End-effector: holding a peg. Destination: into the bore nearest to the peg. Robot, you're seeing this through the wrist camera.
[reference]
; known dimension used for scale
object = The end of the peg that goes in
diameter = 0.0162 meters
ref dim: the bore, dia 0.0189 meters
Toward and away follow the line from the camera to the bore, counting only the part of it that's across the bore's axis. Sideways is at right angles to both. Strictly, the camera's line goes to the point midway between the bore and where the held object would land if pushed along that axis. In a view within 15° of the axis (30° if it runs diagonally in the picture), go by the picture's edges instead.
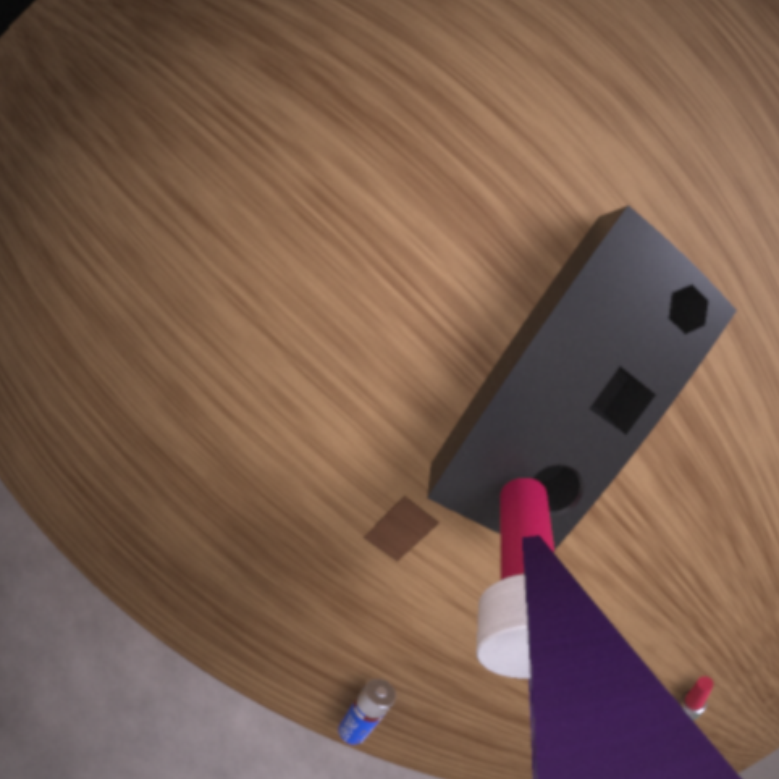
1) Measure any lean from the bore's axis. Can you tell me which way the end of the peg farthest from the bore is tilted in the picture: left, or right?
Left
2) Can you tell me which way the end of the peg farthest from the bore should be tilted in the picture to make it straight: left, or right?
Right
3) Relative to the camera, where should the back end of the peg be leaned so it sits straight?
Toward the camera
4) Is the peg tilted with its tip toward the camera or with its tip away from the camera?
It's tilted 6° with its tip toward the camera.
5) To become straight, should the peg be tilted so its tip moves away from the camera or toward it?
It should be tilted so its tip moves away from the camera.
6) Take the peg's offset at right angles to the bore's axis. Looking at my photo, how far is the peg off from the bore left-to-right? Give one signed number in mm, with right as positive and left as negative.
-11.2 mm
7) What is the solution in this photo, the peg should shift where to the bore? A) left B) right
B
